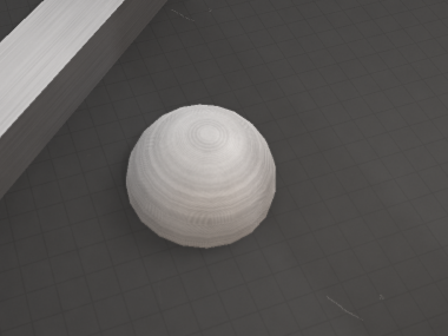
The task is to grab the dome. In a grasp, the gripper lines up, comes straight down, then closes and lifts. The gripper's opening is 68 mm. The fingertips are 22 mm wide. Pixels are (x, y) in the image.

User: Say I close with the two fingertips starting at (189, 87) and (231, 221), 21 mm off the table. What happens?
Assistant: It slips out of the fingers as they lift.
